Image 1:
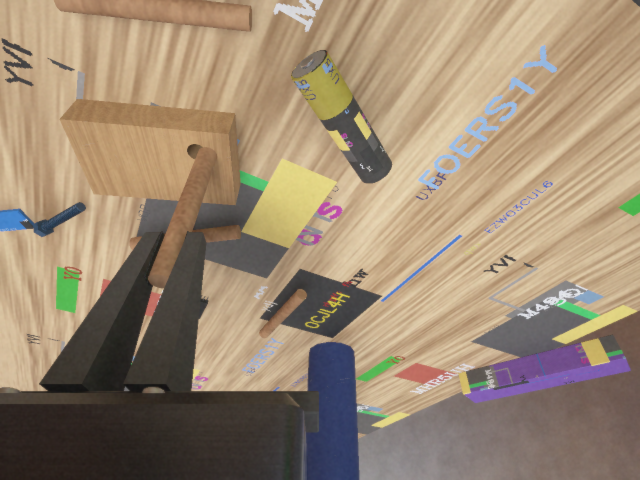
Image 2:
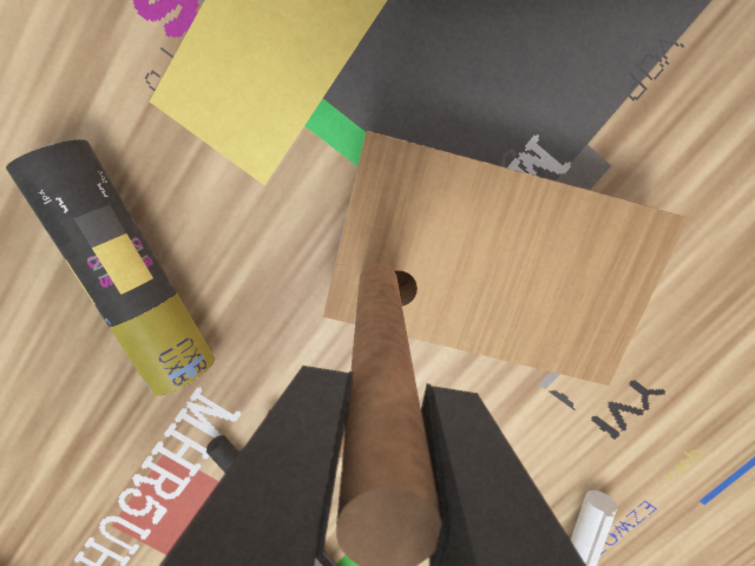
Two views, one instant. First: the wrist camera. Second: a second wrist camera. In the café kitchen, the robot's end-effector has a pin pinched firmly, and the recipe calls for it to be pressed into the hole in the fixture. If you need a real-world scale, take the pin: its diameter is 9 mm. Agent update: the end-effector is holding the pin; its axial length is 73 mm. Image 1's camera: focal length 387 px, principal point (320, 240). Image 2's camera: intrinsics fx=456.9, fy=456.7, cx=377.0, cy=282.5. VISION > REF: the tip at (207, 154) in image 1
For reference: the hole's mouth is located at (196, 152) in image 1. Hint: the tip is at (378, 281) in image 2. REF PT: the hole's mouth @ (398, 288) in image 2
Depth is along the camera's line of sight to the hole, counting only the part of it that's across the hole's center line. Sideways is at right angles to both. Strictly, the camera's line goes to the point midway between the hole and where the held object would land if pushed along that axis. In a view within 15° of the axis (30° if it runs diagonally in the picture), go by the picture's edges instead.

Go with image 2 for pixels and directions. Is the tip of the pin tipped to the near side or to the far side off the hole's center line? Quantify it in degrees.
1° to the far side

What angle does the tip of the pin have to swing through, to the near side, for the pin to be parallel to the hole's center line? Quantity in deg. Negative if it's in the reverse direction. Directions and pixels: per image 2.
1

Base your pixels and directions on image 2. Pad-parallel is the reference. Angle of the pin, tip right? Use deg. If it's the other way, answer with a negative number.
-2

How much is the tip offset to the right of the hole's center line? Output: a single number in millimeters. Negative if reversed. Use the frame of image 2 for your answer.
-4.7

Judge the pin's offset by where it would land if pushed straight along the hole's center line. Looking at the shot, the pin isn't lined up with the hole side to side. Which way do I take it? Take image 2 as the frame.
Right

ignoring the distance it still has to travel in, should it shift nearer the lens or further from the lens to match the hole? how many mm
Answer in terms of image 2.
further from the lens, 2.1 mm

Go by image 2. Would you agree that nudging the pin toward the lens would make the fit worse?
Yes

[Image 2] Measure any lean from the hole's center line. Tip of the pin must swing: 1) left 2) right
2

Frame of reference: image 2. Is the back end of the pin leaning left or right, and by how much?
Right, 2°
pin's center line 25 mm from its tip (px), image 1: (194, 190)
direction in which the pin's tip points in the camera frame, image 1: [0.04, -0.76, 0.65]
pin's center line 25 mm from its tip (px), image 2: (379, 320)
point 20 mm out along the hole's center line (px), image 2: (400, 322)
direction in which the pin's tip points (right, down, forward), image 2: [-0.01, -0.29, 0.96]
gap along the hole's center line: 0.3 mm
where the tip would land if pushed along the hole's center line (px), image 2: (378, 280)
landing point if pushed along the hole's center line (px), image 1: (207, 154)

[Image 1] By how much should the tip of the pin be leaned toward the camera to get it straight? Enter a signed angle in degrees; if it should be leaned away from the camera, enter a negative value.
-2°

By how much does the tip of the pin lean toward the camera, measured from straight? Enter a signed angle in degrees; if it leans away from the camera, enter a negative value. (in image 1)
2°
